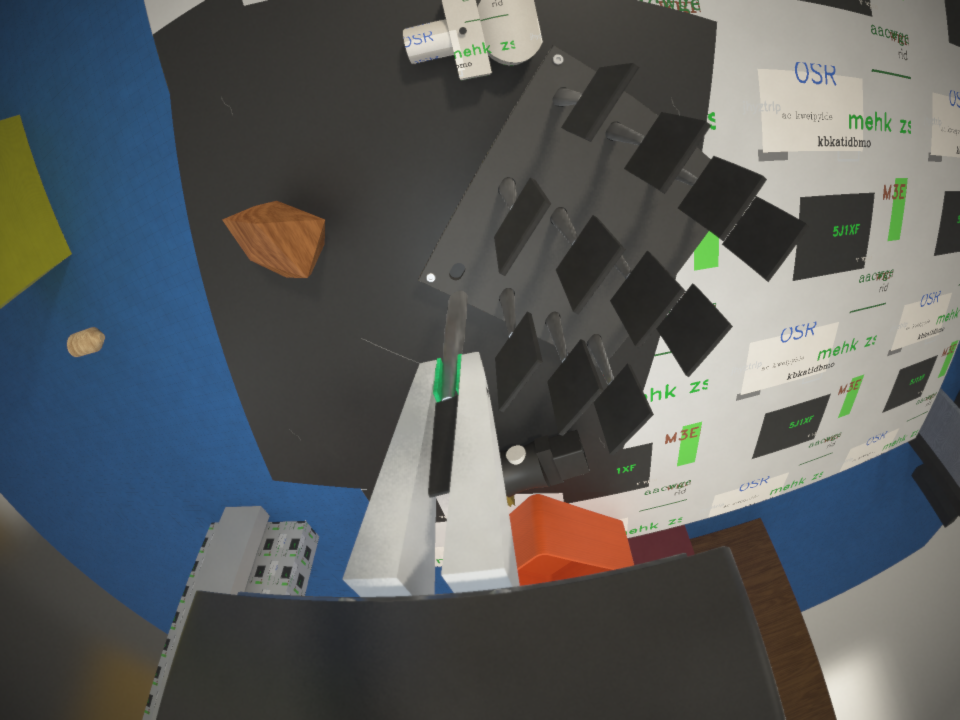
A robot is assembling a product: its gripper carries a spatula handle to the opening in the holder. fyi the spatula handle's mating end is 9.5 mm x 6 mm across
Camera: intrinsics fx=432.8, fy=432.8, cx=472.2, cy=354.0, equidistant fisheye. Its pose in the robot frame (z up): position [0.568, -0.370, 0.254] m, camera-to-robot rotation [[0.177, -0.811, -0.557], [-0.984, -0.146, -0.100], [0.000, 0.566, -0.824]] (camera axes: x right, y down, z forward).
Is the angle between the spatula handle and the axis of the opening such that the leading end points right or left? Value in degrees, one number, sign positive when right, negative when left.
1

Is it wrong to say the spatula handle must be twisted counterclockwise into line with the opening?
No

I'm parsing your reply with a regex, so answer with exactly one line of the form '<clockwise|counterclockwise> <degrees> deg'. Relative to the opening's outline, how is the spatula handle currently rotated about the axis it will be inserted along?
clockwise 36 deg

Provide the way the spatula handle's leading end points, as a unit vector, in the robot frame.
[0.04, -0.02, -1.00]

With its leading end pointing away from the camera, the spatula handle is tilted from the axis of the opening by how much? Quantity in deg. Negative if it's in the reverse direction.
-2

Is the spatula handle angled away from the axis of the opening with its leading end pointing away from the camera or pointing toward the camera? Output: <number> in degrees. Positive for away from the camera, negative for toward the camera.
-2

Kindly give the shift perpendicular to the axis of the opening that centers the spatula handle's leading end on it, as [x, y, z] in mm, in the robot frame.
[0.5, 1.7, 0.0]

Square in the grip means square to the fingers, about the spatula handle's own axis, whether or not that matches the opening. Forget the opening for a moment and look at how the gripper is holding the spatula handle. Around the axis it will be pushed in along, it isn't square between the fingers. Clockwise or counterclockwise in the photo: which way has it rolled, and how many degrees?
counterclockwise, 12 degrees

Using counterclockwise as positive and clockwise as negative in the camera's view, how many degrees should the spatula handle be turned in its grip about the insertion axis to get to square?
-12°

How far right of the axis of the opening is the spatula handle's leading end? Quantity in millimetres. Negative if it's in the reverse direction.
1.6
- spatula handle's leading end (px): x=458, y=294
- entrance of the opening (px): x=457, y=271
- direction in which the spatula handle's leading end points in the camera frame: [0.02, -0.59, 0.80]
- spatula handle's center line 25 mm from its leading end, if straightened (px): x=457, y=319
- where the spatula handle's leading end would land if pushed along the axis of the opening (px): x=460, y=273
